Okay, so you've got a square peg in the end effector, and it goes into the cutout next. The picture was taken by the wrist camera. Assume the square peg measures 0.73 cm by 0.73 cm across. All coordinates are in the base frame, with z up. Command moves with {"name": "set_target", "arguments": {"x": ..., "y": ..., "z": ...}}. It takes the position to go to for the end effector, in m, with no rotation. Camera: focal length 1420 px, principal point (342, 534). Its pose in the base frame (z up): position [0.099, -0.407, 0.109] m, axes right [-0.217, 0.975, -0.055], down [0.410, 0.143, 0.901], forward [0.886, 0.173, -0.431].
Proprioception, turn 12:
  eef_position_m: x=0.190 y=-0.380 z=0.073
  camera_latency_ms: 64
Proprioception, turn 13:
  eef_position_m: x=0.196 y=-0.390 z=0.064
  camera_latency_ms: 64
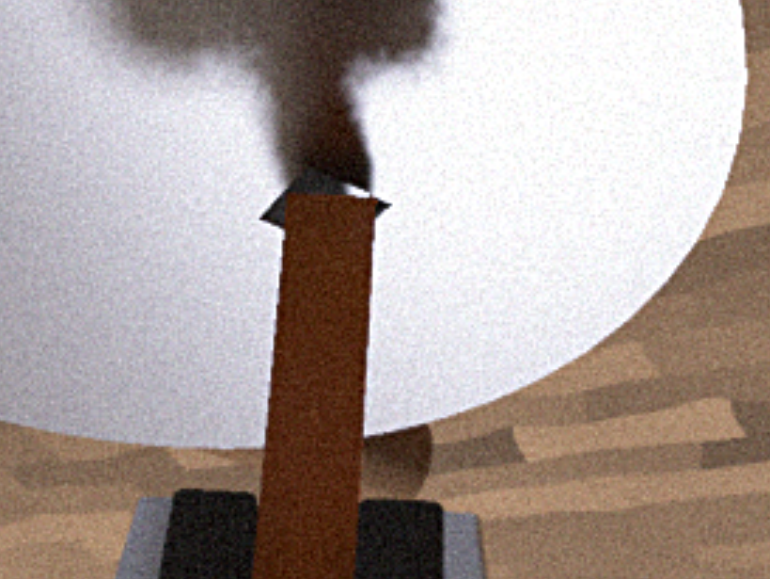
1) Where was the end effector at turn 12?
x=0.190 y=-0.380 z=0.073
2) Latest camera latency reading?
64 ms
